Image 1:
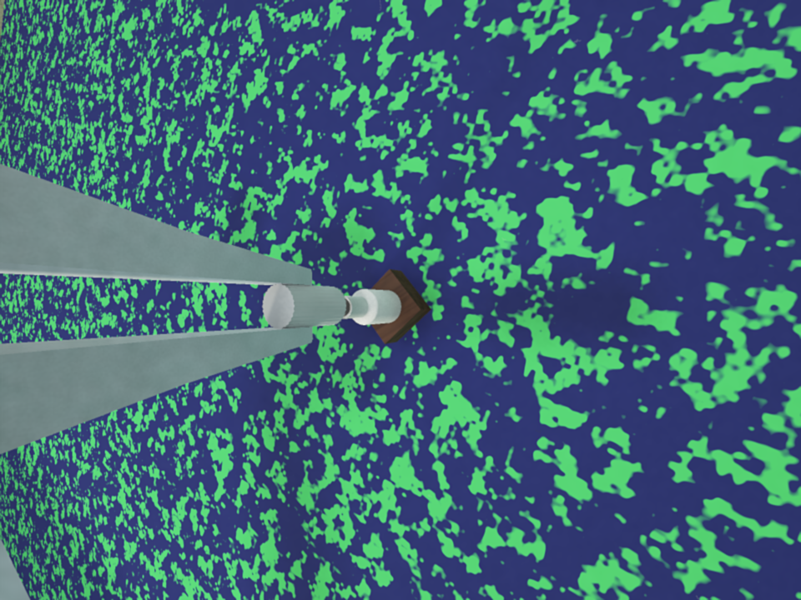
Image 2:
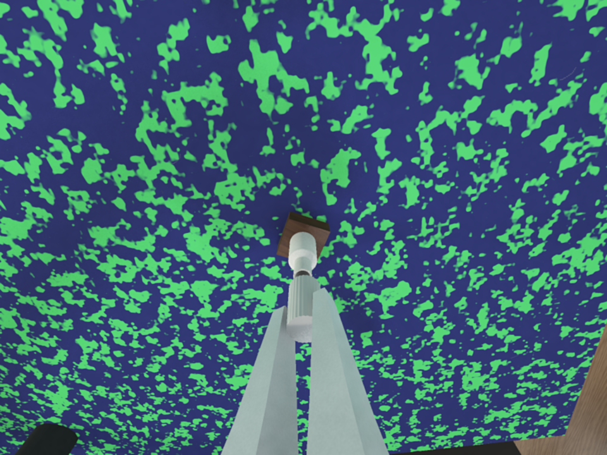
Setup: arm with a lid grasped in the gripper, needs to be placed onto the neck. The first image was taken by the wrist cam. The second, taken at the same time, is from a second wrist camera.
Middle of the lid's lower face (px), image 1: [331, 305]
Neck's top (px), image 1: [342, 307]
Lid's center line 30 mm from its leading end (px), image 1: [279, 306]
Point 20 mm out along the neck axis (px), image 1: [313, 307]
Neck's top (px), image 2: [302, 276]
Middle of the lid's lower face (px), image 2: [304, 287]
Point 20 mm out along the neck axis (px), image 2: [302, 299]
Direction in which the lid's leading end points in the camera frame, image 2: [0.00, -0.45, 0.89]
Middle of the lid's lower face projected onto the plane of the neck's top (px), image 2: [304, 277]
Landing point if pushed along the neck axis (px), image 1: [344, 305]
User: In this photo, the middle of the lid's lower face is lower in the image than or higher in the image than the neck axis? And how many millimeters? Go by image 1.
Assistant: Higher, 1 mm
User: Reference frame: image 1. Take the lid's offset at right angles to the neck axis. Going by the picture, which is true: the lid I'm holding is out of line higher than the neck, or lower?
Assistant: higher
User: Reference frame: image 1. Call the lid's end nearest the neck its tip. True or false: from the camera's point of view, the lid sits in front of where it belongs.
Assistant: True
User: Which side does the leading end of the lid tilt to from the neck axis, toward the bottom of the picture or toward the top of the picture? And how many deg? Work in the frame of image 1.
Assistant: 0 deg
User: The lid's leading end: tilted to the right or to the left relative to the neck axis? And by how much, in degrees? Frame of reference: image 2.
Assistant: 0 deg
